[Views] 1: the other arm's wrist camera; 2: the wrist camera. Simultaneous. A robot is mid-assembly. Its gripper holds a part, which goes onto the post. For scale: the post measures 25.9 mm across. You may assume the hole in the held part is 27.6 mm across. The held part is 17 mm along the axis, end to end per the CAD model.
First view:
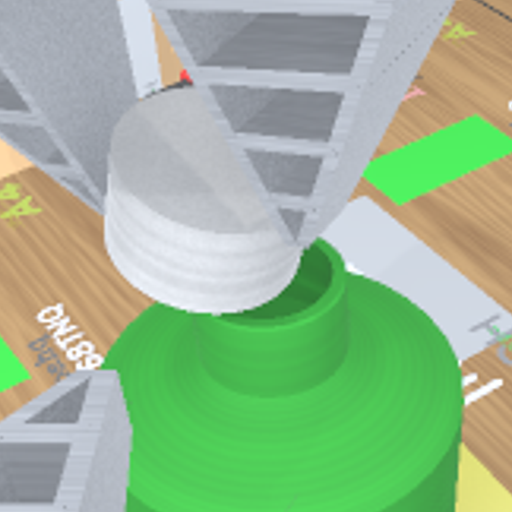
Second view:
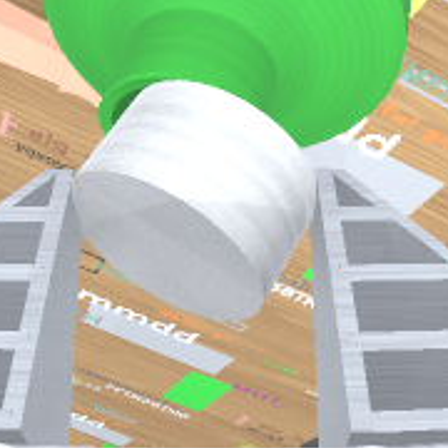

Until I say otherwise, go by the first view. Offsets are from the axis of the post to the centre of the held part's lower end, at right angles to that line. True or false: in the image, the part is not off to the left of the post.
False

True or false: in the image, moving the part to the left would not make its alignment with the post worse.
False

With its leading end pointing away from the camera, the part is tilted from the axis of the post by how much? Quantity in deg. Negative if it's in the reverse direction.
8

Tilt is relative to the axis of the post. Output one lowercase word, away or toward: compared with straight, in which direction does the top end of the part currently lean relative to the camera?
toward

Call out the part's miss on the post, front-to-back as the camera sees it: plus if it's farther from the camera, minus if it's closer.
+2.6 mm

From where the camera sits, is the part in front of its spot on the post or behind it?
behind

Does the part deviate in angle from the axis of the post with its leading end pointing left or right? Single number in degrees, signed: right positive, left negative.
-13
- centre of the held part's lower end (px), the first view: (203, 240)
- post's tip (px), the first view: (267, 274)
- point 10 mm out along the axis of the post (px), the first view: (262, 225)
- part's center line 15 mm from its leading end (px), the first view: (216, 169)
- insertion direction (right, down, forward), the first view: [0.02, 0.67, 0.74]
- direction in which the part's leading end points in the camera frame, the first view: [-0.22, 0.58, 0.79]
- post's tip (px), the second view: (176, 135)
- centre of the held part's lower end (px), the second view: (223, 159)
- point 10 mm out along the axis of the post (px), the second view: (158, 185)
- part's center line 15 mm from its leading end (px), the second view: (170, 237)
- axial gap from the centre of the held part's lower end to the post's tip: 6.2 mm
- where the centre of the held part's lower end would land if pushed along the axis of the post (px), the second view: (232, 128)
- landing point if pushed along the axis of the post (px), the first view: (207, 270)

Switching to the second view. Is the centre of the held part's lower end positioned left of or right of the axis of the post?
right
